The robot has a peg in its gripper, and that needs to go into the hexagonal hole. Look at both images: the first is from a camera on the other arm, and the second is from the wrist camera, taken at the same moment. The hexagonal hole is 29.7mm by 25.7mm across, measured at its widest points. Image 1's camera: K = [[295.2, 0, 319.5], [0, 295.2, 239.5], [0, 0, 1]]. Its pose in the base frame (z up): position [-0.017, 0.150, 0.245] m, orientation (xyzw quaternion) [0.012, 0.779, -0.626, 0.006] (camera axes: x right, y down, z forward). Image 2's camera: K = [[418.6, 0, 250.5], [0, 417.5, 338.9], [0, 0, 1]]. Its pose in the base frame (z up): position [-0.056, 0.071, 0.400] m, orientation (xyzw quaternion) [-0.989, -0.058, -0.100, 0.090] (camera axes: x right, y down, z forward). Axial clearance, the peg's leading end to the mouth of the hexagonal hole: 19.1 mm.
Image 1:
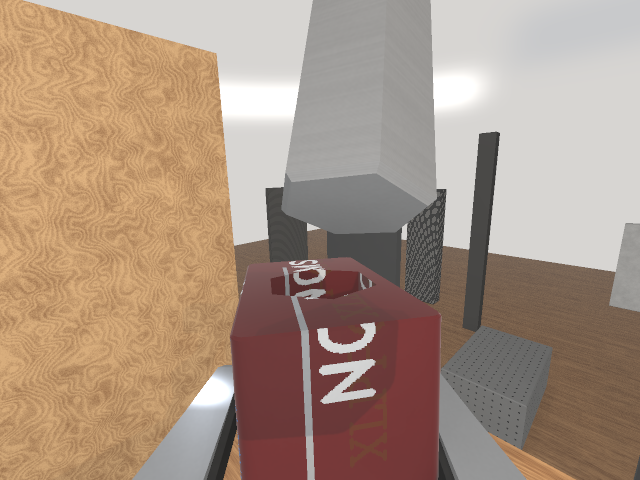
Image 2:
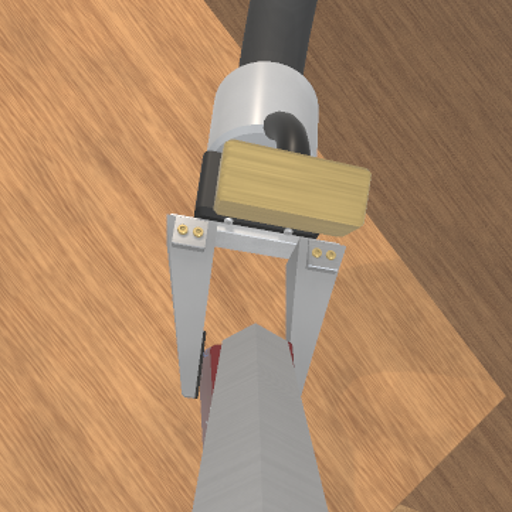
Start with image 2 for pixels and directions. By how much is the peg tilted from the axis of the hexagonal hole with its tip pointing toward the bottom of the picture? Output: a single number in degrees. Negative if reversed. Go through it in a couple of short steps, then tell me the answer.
Tip at (254, 356)
50 mm back along its center line: (256, 424)
If it were straight, that would be at (292, 350)
The difference has a component of 74.6 px toward the bottom of the picture
At about 3.53 px/mm, that's 74.6 / 3.53 = 21.1 mm
Its rear end leans asin(21.1 / 50) = 25° that way, so its tip points toward the top of the picture
=> -25
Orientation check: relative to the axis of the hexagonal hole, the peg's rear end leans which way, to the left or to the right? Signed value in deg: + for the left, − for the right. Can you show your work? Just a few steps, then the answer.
Tip at (254, 356)
50 mm back along its center line: (256, 424)
If it were straight, that would be at (292, 350)
The difference has a component of 31.5 px to the left
At about 3.4 px/mm, that's 31.5 / 3.4 = 9.3 mm
Its rear end leans asin(9.3 / 50) = 11° that way, so its tip points to the right
=> +11
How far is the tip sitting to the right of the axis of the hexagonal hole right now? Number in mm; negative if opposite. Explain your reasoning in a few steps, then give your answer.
Tip at (254, 356), hexagonal hole at (253, 408)
Gap along the axis ≈ 19.1 mm
Pushed straight in, it lands at (245, 358)
Its miss has a component of 7.8 px to the left
Scale that way ≈ 2.22 px/mm
Offset = 7.8 / 2.22 = 3.5 mm
=> -3.5
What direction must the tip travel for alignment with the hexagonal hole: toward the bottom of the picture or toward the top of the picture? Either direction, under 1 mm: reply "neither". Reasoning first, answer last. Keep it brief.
Tip at (254, 356), hexagonal hole at (253, 408)
Gap along the axis ≈ 19.1 mm
Pushed straight in, it lands at (245, 358)
Its miss has a component of 50.4 px toward the top of the picture
Scale that way ≈ 2.27 px/mm
Offset = 50.4 / 2.27 = 22.2 mm
=> down
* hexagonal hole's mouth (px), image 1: (320, 281)
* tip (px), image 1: (351, 210)
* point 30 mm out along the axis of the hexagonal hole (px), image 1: (316, 165)
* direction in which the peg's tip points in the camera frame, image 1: [-0.10, 0.94, -0.32]
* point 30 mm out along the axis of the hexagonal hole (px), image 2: (270, 415)
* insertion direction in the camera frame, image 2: [-0.21, 0.08, 0.98]
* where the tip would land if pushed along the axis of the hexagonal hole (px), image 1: (353, 310)
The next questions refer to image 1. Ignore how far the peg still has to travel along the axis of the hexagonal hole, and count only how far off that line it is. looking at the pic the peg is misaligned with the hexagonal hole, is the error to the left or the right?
to the right
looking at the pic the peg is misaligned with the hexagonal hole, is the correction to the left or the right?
to the left
